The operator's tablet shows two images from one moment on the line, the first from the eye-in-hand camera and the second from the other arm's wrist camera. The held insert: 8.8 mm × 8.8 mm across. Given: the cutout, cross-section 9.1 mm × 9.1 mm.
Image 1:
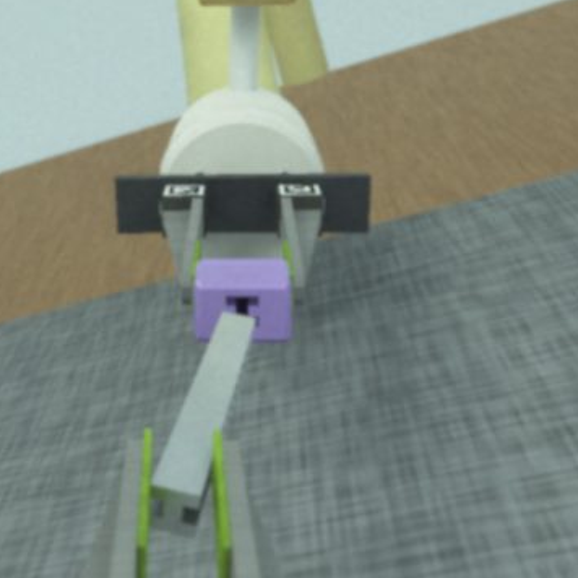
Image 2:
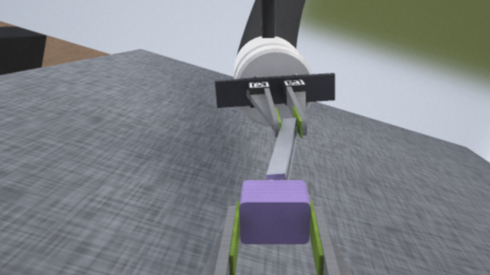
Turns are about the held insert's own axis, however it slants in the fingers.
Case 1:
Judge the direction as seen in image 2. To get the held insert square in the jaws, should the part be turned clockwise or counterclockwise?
Clockwise
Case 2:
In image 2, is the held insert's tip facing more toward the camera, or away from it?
Toward
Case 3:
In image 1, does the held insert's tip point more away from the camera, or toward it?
Away
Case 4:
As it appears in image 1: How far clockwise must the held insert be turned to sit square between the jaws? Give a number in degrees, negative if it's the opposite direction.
-6
